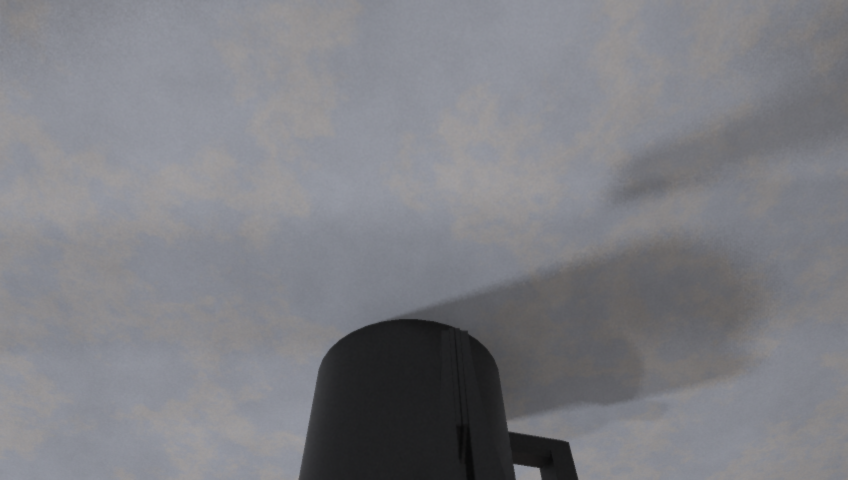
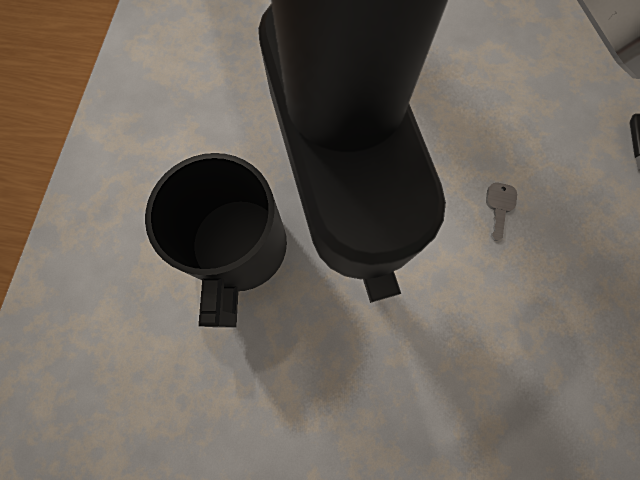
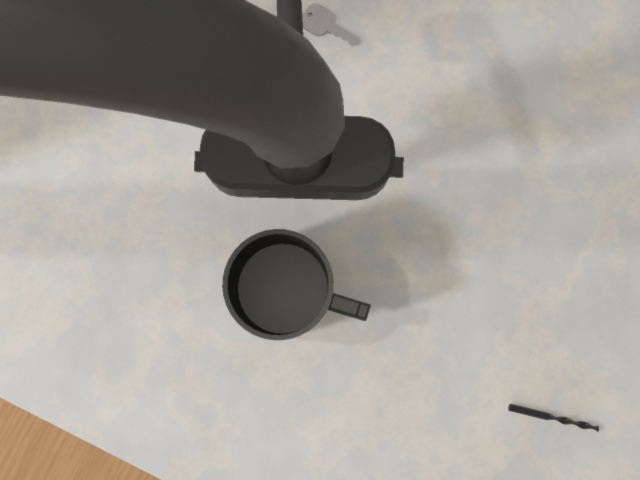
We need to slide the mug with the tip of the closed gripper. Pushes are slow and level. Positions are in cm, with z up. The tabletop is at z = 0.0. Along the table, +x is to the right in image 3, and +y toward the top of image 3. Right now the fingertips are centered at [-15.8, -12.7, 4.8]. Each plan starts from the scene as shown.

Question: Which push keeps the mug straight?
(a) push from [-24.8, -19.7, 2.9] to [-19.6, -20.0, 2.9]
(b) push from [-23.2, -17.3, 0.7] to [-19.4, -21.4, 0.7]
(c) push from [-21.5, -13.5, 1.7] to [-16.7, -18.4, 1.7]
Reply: (a)

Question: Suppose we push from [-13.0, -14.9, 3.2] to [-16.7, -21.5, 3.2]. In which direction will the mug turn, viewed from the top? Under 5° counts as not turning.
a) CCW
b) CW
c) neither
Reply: b

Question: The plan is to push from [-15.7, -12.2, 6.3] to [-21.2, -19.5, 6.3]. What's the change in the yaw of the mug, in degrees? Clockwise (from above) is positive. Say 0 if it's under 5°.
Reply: -35
